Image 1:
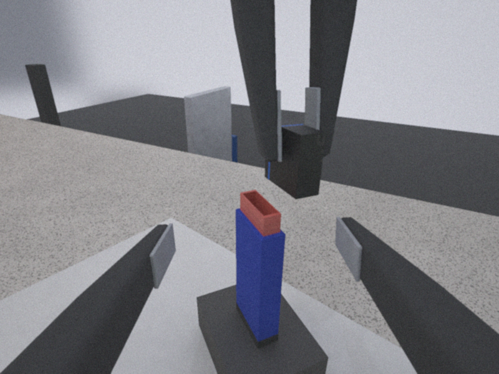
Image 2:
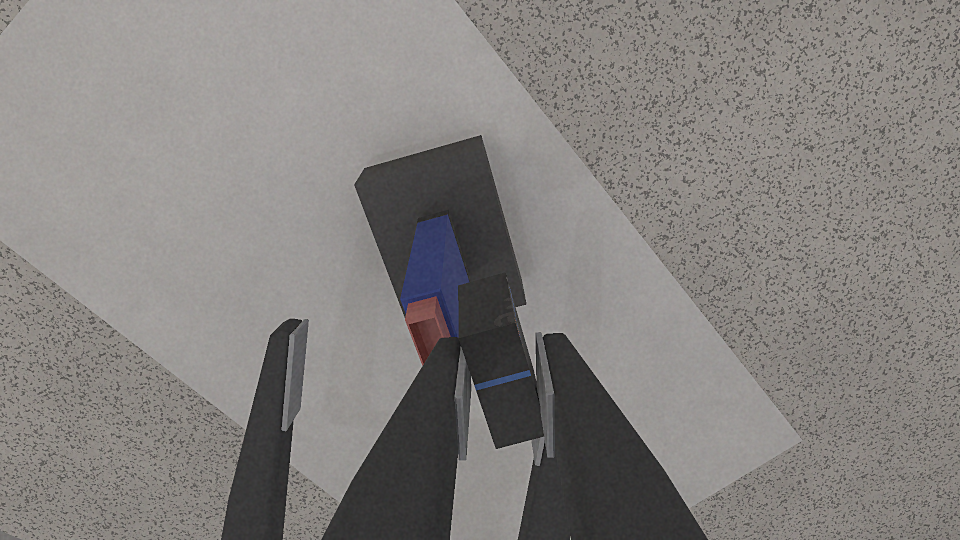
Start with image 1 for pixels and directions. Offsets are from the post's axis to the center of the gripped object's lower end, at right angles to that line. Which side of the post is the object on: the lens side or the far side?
the far side
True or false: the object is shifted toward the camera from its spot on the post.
False
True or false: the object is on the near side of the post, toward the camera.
False
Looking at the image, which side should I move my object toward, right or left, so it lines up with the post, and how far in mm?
Left, 15 mm
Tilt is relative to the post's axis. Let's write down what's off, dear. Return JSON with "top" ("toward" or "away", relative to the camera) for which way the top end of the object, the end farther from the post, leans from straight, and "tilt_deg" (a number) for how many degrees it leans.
{"top": "away", "tilt_deg": 3}
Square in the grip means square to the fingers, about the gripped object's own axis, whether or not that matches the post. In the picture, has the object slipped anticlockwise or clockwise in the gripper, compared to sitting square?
anticlockwise
